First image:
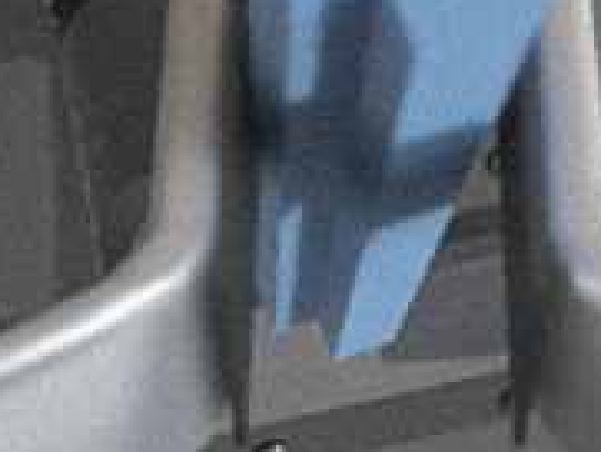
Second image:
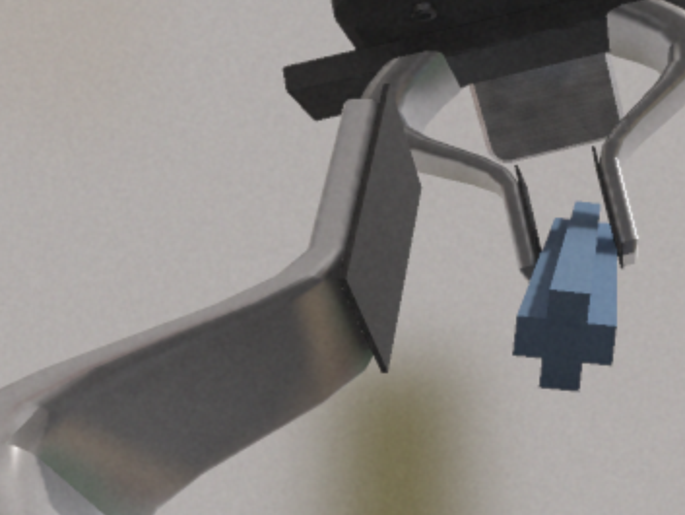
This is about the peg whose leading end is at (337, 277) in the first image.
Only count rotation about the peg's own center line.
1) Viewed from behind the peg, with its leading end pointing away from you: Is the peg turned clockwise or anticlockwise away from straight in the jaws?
Anticlockwise
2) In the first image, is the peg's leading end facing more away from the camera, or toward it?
Away
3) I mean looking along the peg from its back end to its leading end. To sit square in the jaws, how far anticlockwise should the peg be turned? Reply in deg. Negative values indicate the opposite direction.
-20
